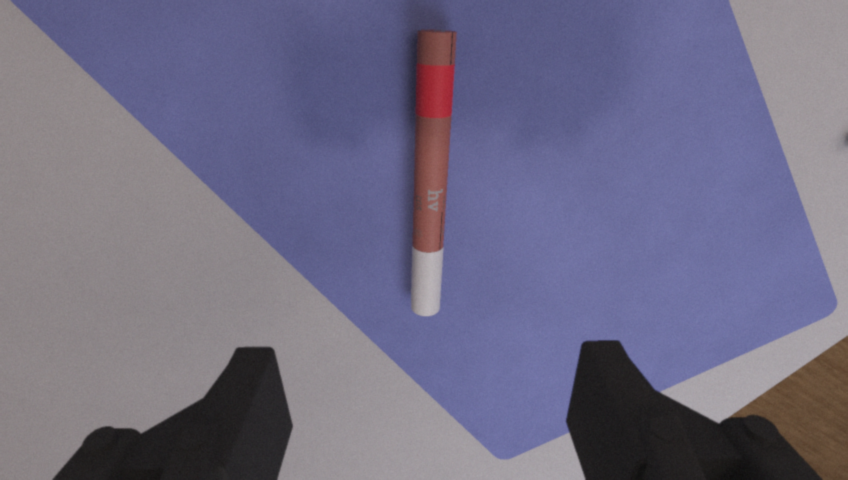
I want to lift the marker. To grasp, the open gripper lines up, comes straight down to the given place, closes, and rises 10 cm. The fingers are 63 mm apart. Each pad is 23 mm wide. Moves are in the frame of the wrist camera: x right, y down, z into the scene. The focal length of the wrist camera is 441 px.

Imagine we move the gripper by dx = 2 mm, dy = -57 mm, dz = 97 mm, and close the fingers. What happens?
The fingers miss it, and close on air.

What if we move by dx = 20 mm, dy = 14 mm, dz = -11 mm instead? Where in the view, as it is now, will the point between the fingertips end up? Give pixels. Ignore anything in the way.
(534, 479)

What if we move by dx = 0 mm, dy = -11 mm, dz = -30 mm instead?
(430, 378)

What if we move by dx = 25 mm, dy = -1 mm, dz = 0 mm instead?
(541, 382)

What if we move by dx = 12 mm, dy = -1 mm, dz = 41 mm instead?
(465, 339)
